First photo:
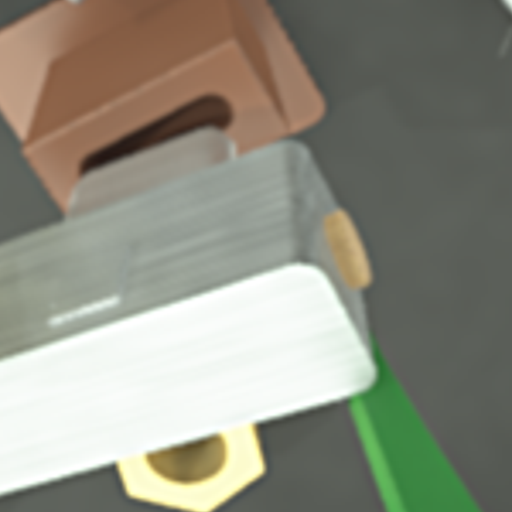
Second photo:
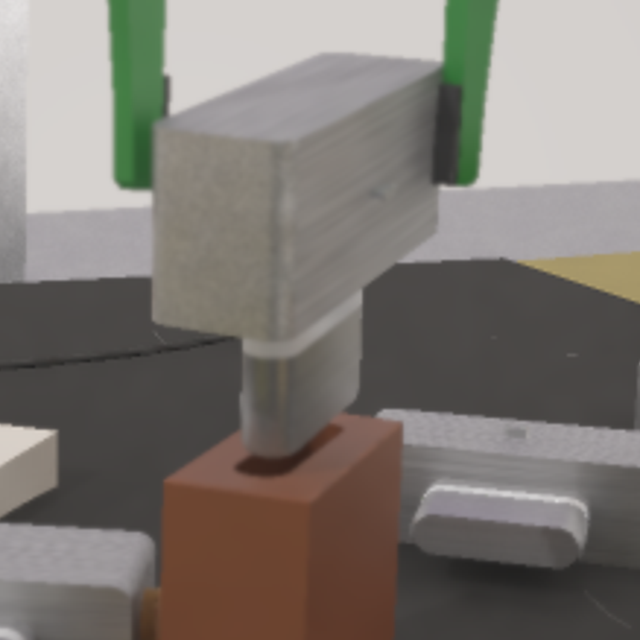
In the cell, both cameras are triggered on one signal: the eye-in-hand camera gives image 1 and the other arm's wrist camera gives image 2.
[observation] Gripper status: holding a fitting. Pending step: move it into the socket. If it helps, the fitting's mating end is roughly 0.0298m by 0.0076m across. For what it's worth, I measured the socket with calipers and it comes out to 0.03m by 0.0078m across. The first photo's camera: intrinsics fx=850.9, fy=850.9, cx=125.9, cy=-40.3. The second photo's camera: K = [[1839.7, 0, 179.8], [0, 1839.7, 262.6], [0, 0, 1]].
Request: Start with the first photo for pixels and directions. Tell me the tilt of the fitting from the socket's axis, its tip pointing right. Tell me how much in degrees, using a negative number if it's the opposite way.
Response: 4.4
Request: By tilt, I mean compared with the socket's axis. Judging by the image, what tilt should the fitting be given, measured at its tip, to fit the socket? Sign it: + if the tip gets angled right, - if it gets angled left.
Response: -4.4°
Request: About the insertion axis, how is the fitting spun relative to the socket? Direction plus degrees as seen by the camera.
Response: CW 3.1°
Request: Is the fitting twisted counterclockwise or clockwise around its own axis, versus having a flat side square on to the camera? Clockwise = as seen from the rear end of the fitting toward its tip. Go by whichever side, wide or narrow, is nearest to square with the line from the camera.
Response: counterclockwise
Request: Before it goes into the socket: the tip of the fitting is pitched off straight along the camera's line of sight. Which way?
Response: Toward the lens
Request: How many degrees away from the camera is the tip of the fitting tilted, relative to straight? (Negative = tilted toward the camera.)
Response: -4.4°
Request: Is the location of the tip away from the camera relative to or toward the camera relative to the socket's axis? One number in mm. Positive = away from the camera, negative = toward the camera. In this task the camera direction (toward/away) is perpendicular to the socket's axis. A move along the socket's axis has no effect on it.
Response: 2.3
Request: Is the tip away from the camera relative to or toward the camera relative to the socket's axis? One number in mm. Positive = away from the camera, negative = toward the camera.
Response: 2.3
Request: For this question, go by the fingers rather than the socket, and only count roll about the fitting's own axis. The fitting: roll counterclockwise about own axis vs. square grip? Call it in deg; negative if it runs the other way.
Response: 26.9
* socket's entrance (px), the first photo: [154, 143]
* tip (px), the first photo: [153, 168]
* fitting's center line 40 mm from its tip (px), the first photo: [125, 354]
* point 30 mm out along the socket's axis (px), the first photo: [152, 249]
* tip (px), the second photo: [302, 420]
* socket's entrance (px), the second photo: [290, 447]
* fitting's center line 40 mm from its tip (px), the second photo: [309, 135]
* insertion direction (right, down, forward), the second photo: [-0.02, 0.98, 0.18]
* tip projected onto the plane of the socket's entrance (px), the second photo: [300, 452]
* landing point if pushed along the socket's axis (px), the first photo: [153, 155]
